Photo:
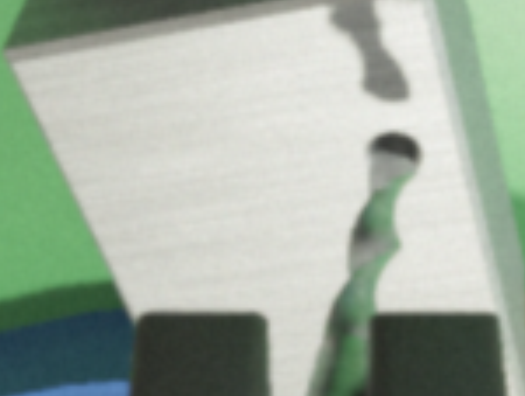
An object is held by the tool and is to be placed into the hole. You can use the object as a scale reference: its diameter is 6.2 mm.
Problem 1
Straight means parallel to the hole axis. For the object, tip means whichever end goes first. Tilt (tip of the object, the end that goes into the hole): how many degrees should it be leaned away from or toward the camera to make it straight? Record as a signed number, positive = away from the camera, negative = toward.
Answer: -6°
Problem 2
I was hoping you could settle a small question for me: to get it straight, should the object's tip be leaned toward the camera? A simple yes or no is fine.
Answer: Yes
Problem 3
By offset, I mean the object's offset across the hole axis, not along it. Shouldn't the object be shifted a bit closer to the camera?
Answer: No
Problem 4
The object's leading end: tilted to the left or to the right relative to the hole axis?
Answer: Right
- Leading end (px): (394, 164)
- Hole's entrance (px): (393, 154)
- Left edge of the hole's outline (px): (368, 152)
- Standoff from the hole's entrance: 8.7 mm
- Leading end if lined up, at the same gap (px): (391, 197)
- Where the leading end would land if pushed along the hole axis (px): (397, 121)
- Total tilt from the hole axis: 8°
